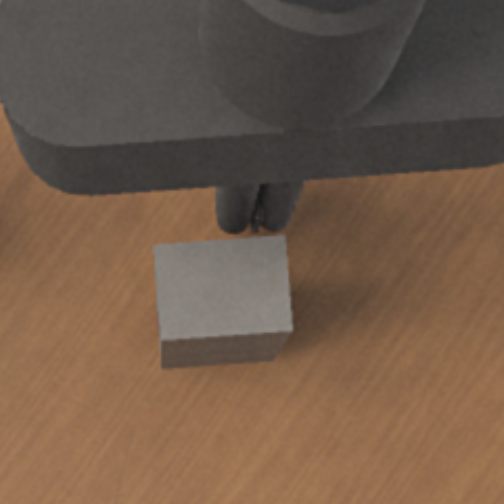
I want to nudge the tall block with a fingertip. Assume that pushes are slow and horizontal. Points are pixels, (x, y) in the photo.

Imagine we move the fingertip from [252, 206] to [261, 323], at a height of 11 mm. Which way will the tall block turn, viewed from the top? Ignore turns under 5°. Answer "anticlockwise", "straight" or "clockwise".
clockwise
